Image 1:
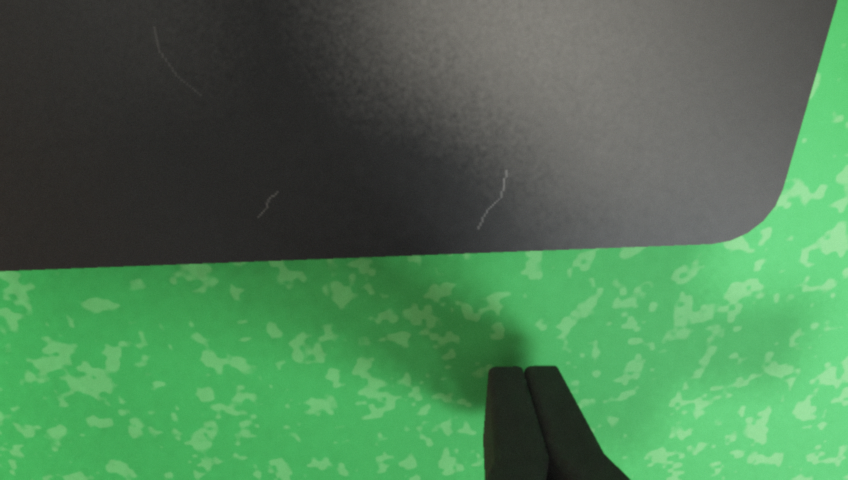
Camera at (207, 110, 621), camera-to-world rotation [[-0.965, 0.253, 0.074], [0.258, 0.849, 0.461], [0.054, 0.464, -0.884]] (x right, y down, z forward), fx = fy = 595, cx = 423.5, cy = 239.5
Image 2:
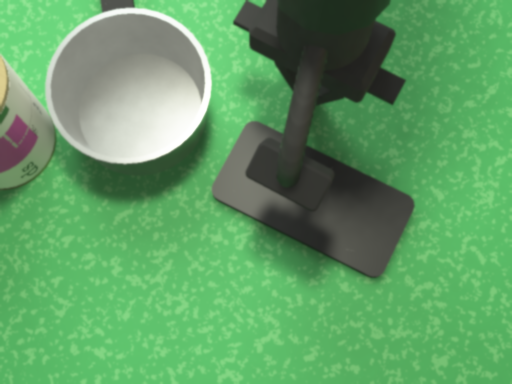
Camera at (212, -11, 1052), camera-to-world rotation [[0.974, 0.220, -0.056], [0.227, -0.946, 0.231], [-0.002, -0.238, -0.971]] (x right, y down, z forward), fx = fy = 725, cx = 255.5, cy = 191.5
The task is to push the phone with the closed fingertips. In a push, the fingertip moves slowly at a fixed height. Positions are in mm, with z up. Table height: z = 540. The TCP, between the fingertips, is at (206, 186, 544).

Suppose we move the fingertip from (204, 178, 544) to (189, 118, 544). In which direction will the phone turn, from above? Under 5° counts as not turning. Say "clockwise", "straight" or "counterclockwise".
counterclockwise
